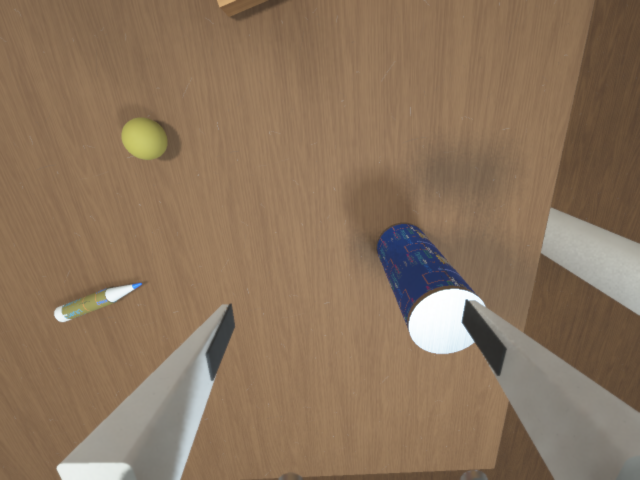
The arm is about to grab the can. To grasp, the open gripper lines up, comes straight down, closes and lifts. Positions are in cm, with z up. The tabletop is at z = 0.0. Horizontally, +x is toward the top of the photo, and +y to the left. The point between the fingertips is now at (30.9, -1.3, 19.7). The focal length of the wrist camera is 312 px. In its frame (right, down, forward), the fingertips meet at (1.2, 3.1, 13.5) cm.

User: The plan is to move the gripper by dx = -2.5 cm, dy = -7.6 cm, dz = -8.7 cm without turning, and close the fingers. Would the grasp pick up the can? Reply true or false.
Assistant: false

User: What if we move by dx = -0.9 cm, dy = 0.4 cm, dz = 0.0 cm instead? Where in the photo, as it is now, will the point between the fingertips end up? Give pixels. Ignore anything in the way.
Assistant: (338, 329)

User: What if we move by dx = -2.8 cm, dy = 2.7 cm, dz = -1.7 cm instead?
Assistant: (291, 338)

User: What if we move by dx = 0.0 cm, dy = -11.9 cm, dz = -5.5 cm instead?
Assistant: (541, 258)

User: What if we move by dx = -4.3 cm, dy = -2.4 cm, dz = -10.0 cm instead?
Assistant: (366, 283)

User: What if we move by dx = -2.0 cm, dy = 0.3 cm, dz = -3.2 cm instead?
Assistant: (337, 308)

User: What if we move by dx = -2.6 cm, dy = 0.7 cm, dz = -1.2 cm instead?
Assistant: (329, 342)

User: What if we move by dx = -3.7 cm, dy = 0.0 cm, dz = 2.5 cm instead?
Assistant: (349, 427)

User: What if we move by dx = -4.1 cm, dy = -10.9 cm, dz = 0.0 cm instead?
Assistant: (571, 384)
